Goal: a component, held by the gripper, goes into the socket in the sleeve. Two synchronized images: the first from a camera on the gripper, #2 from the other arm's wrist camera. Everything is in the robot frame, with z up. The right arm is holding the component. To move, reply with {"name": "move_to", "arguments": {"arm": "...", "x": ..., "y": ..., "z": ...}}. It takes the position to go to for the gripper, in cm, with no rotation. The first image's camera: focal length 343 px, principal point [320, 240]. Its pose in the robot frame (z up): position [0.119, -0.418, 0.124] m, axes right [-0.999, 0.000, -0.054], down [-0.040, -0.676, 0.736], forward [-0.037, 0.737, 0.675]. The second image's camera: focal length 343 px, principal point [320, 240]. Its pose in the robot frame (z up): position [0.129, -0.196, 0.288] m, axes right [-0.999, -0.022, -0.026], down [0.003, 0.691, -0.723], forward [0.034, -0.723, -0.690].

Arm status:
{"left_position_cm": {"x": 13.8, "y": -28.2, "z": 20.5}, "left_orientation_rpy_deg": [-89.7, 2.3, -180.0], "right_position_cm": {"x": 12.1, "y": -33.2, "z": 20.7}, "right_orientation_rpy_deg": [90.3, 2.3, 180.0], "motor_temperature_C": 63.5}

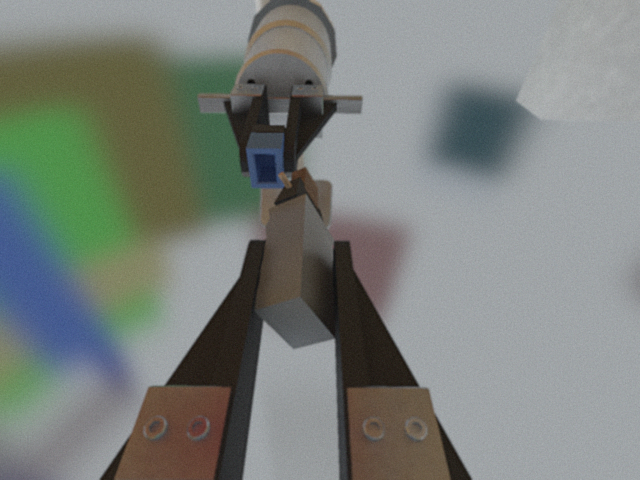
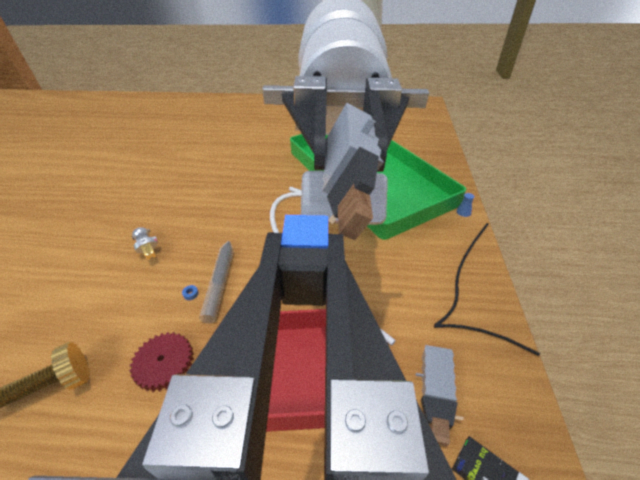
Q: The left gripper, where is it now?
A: {"x": 13.8, "y": -28.2, "z": 20.5}
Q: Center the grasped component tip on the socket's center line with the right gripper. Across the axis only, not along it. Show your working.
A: Now at {"x": 12.1, "y": -33.2, "z": 20.7}
Move by {"x": 1.7, "y": 0.0, "z": -0.4}
x: 12.1 + 1.7 = 13.8
y: -33.2 + 0.0 = -33.2
z: 20.7 - 0.4 = 20.3
So: {"name": "move_to", "arguments": {"arm": "right", "x": 13.8, "y": -33.2, "z": 20.3}}
